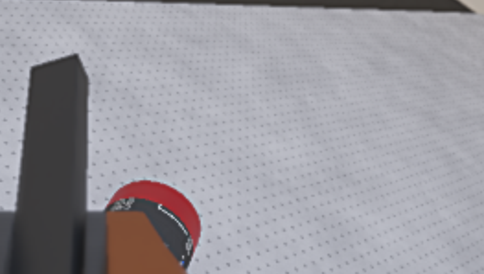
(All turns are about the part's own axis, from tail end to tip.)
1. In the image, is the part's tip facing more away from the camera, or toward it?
Away
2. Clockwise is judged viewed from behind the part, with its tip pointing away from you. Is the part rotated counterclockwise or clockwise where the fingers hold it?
Counterclockwise
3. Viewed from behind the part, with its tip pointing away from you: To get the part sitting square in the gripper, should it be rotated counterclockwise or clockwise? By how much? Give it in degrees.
Clockwise, 19 degrees
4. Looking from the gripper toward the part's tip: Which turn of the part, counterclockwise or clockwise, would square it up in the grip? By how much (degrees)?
Clockwise, 19 degrees
